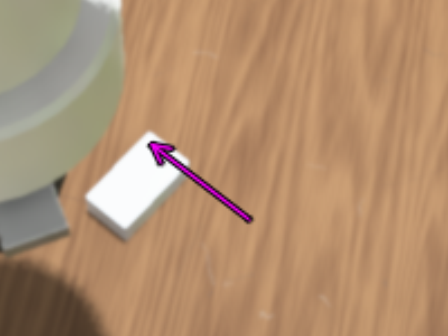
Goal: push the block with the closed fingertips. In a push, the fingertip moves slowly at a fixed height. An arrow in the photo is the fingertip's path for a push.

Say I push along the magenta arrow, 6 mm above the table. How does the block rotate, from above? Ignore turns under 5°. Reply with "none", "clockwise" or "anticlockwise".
anticlockwise
